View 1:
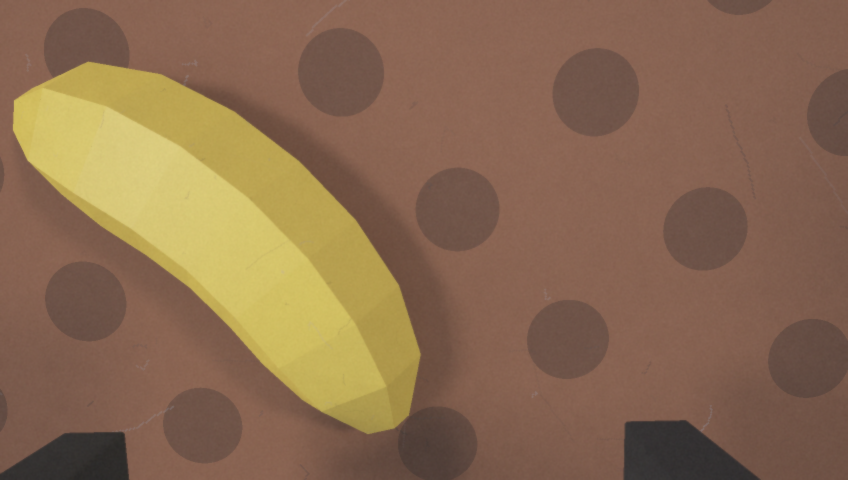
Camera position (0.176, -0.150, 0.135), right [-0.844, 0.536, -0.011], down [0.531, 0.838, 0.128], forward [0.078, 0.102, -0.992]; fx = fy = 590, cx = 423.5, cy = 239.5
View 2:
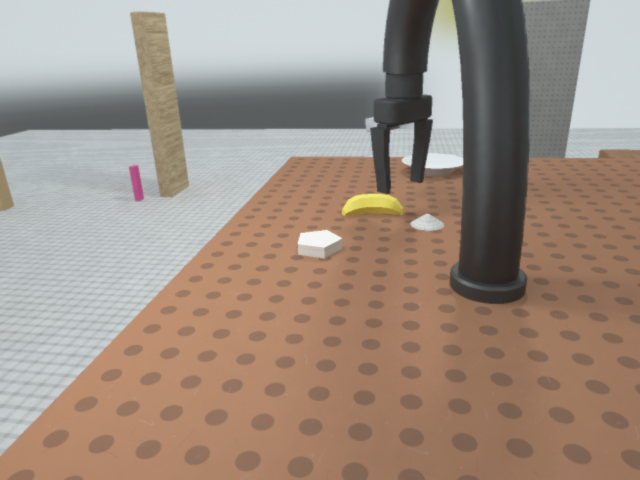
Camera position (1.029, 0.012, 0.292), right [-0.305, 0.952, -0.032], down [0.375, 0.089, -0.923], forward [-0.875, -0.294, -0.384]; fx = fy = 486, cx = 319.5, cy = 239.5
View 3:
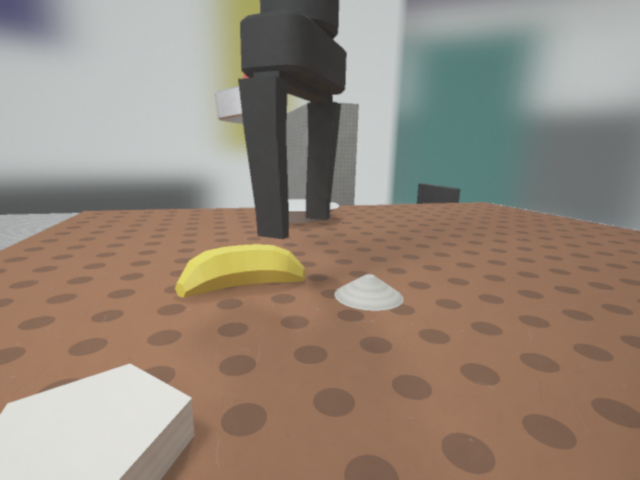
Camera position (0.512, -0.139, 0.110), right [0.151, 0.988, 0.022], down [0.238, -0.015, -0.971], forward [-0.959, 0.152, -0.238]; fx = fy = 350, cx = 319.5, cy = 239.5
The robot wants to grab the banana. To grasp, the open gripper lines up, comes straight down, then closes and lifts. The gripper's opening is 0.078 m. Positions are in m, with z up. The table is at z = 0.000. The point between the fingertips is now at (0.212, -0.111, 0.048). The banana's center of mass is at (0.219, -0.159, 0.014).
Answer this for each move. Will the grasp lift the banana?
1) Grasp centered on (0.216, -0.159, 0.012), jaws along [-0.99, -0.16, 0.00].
Yes.
